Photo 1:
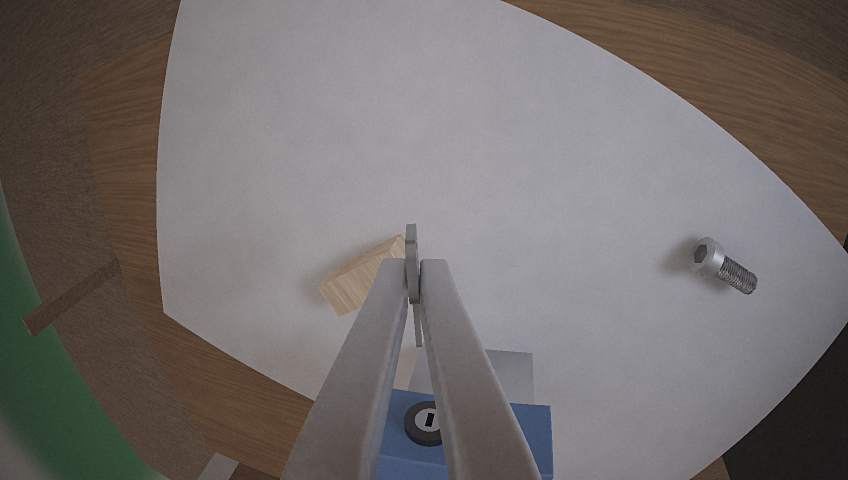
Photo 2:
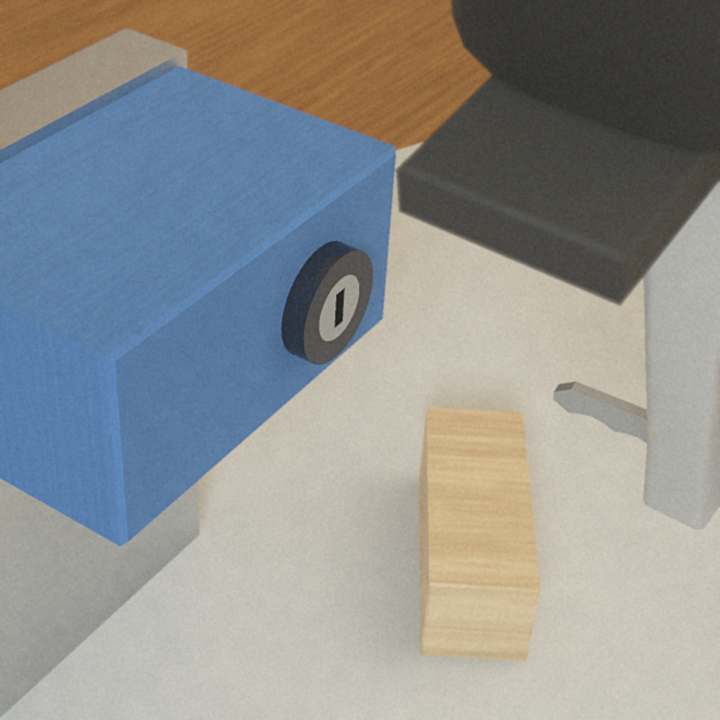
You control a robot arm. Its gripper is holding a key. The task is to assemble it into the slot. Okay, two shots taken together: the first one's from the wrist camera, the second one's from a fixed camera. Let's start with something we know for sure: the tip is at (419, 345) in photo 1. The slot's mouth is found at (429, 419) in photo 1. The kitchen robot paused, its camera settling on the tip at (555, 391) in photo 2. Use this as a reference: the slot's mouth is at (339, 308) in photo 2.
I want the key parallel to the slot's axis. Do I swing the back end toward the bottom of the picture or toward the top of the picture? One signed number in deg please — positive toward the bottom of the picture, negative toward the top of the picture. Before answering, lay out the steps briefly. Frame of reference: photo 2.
Tip at (555, 391)
10 mm back along its center line: (610, 413)
If it were straight, that would be at (609, 415)
The difference has a component of 1.7 px toward the top of the picture
At about 6.02 px/mm, that's 1.7 / 6.02 = 0.3 mm
Its back end leans asin(0.3 / 10) = 2° that way, so its tip points toward the bottom of the picture
So: 2

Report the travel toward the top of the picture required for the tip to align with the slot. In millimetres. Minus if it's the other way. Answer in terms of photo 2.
-1.7

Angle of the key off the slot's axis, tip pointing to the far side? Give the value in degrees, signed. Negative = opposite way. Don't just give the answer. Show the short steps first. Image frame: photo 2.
Tip at (555, 391)
10 mm back along its center line: (610, 413)
If it were straight, that would be at (609, 415)
The difference has a component of 0.5 px to the far side
At about 1.43 px/mm, that's 0.5 / 1.43 = 0.3 mm
Its back end leans asin(0.3 / 10) = 2° that way, so its tip points to the near side
So: -2

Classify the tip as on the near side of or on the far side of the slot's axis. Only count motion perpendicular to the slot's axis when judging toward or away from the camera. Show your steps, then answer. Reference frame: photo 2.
Photo 2: tip at (555, 391), slot at (339, 308)
Photo 1: tip at (419, 345), slot at (429, 419)
Let g be the gap along the axis, d the offset away from photo 2's camera, and s the offset downward in photo 2
s ≈ -1.7 mm
In photo 2 it looks 39.2 mm out along the axis: 0.9 g + 0.43 d = 39.2
In photo 1 it looks -3.6 mm across the axis (right is positive): -0.62 d + 0.78 s = -3.6
Solving: g = 41.8 mm, d = 3.7 mm
So: far side

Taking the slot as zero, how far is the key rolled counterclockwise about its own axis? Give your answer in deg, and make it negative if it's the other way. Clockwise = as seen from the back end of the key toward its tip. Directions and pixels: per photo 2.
12

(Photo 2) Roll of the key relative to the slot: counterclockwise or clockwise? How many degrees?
12 degrees counterclockwise
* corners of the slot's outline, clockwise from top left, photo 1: (428, 412), (434, 413), (431, 427), (424, 426)
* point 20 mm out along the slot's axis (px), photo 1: (429, 389)
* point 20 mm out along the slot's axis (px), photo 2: (434, 349)
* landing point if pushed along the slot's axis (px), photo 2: (350, 302)
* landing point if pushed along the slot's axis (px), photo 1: (421, 416)

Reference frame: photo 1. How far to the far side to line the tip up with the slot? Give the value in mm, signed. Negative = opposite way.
-1.8

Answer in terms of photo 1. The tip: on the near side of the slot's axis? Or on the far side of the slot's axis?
far side

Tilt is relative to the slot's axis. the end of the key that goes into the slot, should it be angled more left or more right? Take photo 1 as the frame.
left

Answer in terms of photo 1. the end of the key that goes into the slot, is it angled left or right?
right
